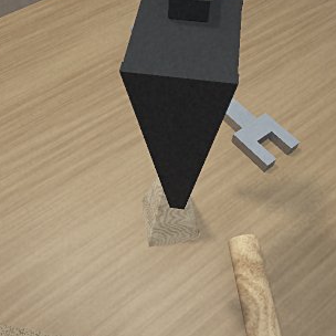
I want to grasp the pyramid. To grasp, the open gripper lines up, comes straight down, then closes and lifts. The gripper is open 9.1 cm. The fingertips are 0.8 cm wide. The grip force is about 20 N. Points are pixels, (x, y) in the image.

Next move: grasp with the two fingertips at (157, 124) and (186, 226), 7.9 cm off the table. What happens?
It's held firmly, and lifts cleanly.
